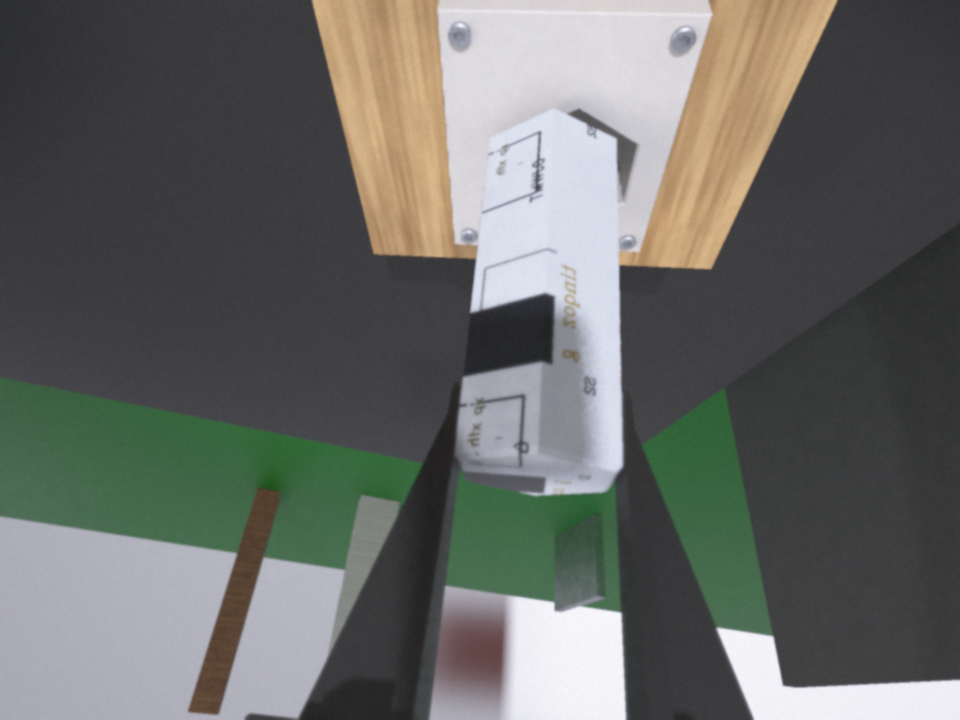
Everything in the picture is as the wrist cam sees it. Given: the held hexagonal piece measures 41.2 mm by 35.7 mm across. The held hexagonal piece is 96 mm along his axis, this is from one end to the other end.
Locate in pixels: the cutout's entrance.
(569, 174)

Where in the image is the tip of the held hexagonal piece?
(551, 162)

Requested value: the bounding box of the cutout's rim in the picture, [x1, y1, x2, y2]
[509, 115, 635, 223]

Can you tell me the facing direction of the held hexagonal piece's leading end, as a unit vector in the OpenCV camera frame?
[0.09, -0.90, 0.43]

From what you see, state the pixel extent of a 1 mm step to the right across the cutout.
3.2

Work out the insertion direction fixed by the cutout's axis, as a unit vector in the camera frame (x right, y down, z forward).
[0.08, -0.82, 0.56]

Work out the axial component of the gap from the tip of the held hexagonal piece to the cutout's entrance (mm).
2.9 mm

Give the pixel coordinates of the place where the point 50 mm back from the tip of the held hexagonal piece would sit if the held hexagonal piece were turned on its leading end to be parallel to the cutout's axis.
(550, 287)

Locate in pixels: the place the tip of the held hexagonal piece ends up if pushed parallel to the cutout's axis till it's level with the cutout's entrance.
(551, 156)

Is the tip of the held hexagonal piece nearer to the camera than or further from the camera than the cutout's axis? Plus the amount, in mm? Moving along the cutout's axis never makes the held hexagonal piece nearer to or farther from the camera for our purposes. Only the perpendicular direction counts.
Nearer, 7.0 mm

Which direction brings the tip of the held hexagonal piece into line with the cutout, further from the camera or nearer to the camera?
Further

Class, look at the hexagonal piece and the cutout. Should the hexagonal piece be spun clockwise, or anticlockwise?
clockwise

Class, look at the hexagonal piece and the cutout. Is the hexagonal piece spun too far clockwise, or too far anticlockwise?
anticlockwise

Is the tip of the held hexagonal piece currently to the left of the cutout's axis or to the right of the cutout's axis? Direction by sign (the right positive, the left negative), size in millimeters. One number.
-5.7

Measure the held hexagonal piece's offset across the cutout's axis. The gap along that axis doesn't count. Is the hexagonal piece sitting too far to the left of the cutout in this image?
Yes

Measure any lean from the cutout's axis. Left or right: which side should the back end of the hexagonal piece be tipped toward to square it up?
Right

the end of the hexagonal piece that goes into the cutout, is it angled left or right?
right

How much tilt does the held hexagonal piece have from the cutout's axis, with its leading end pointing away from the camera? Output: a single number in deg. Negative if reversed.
-8
